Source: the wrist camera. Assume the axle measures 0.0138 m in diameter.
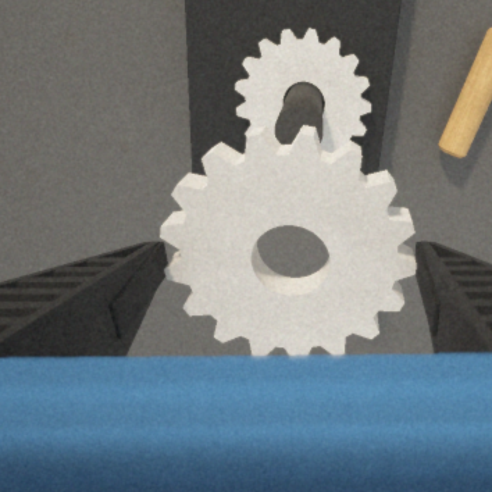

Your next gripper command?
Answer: Swing the held cog's back end 3° right, pivoting on its leading end. Shift the held cog 15.0 mm toward the top of the picture. Then push it straight on.
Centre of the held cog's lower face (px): (294, 245)
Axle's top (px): (298, 132)
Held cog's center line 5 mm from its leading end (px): (292, 255)
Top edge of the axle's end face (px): (297, 106)
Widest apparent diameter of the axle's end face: 50 px
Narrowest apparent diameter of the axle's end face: 48 px
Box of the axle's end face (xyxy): [274, 106, 323, 156]
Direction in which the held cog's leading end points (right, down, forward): [-0.04, -0.47, 0.88]
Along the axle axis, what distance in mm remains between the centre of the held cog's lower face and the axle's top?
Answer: Can't tell exactly from nearly end-on: probably 32 to 48 mm. A side view would settle it.
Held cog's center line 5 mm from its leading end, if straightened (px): (293, 255)
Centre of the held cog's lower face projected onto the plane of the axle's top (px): (301, 183)
